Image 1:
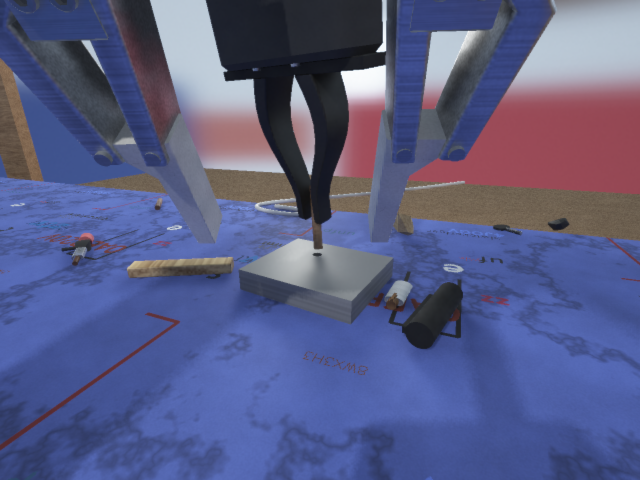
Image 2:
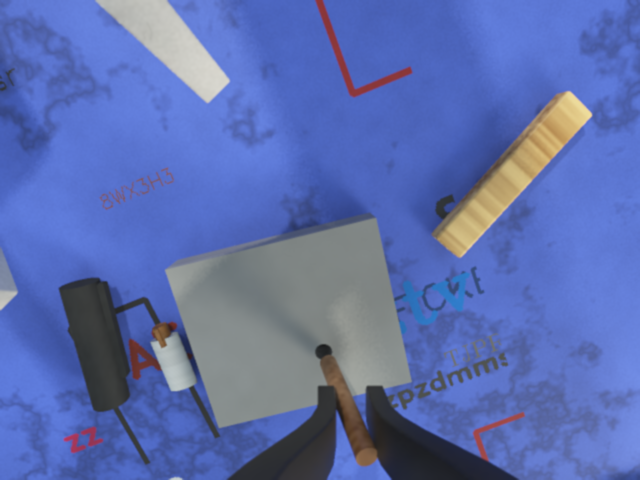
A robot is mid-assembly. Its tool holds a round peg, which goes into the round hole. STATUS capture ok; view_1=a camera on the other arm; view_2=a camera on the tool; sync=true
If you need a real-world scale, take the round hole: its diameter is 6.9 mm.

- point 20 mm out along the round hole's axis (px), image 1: (317, 228)
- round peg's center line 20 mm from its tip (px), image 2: (342, 396)

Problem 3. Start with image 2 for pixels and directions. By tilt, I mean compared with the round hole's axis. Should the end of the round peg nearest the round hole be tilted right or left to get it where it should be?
right

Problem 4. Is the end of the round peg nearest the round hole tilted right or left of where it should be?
left
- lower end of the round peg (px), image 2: (328, 362)

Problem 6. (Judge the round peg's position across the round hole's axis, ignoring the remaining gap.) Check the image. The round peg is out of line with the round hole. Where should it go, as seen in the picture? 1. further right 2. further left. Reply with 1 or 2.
2

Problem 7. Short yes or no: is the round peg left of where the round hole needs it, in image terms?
No
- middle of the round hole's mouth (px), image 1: (317, 254)
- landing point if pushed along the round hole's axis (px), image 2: (327, 358)
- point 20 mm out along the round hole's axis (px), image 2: (326, 379)

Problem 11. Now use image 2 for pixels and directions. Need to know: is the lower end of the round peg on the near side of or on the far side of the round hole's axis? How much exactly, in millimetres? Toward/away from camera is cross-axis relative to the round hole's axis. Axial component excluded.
2.9 mm to the far side

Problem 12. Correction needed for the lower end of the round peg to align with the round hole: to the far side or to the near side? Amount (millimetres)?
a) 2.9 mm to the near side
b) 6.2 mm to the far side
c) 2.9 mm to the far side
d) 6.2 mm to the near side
a
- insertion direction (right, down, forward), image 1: [0.00, 0.94, 0.34]
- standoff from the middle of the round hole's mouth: 3.4 mm

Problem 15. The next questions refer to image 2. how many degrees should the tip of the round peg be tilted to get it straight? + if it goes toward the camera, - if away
-7°

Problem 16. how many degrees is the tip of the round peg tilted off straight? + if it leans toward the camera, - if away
+7°
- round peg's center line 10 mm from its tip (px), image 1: (317, 235)
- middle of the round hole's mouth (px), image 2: (323, 352)
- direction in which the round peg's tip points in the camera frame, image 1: [0.07, 0.99, 0.13]
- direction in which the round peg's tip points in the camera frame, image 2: [-0.22, -0.30, 0.93]
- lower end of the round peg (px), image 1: (318, 248)
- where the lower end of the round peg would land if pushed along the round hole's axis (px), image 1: (318, 252)

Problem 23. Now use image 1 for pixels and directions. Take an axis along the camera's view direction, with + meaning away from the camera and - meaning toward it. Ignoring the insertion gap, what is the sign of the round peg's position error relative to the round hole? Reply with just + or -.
+

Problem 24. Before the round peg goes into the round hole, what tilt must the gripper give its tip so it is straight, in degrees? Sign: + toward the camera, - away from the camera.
-12°

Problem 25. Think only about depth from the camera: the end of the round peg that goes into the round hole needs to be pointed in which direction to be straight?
Away from the camera
